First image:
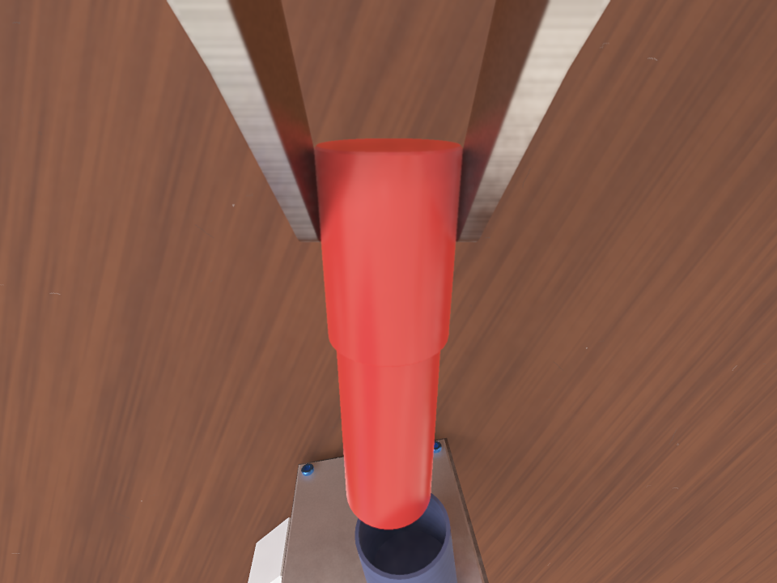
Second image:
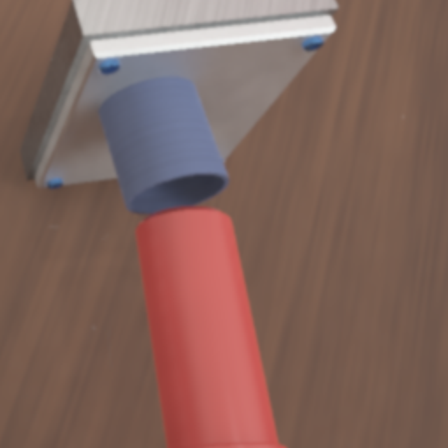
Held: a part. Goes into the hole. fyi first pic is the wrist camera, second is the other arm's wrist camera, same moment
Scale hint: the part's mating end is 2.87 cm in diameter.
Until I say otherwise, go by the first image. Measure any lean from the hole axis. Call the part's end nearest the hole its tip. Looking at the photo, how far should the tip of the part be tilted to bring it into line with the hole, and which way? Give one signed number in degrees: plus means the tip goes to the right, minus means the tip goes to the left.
8°

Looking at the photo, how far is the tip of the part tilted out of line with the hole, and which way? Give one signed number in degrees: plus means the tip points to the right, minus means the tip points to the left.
-8°

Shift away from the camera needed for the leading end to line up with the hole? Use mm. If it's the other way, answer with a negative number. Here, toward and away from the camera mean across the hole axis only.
-9.8

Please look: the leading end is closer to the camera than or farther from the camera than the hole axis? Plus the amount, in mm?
9.8 mm farther

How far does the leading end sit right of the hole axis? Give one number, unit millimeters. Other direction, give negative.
-2.0

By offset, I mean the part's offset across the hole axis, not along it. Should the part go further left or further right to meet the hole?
right
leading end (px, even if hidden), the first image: x=388, y=492
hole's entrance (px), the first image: x=402, y=527
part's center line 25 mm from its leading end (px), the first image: x=388, y=438
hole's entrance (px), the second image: x=177, y=194
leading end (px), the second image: x=181, y=221
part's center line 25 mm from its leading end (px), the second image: x=196, y=303
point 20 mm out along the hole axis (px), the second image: x=198, y=259
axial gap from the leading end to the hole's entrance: 5.2 mm
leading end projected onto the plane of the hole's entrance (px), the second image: x=176, y=205
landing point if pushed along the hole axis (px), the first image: x=390, y=502

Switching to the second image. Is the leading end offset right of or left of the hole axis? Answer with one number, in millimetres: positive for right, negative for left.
-1.2

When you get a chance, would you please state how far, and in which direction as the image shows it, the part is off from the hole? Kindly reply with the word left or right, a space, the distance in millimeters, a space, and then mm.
left 1.2 mm
